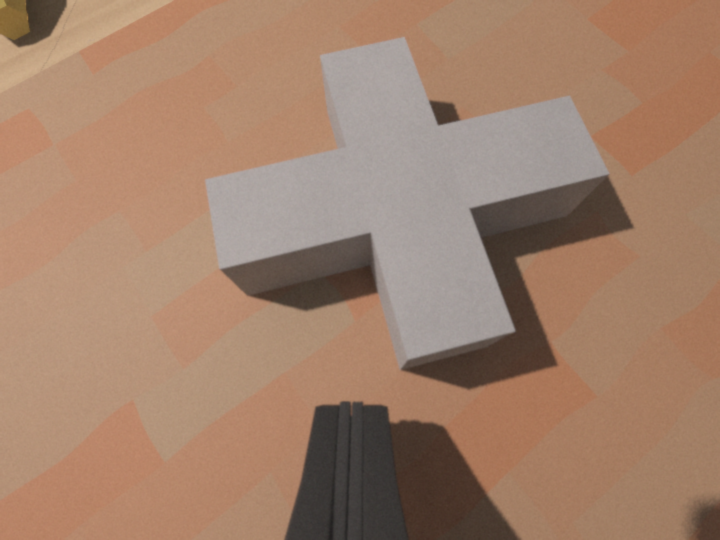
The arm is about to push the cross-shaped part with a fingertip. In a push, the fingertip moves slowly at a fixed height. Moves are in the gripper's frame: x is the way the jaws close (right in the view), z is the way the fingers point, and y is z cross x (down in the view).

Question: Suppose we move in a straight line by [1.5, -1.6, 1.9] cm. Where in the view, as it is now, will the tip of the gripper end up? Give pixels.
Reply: [421, 305]

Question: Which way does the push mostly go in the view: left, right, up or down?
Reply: up

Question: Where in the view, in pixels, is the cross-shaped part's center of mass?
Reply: [402, 199]

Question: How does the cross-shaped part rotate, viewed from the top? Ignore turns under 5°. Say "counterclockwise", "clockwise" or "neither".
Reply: counterclockwise

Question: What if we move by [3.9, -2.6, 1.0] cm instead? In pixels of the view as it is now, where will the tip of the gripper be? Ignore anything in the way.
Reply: [554, 289]

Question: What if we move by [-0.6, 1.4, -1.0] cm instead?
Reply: [323, 514]
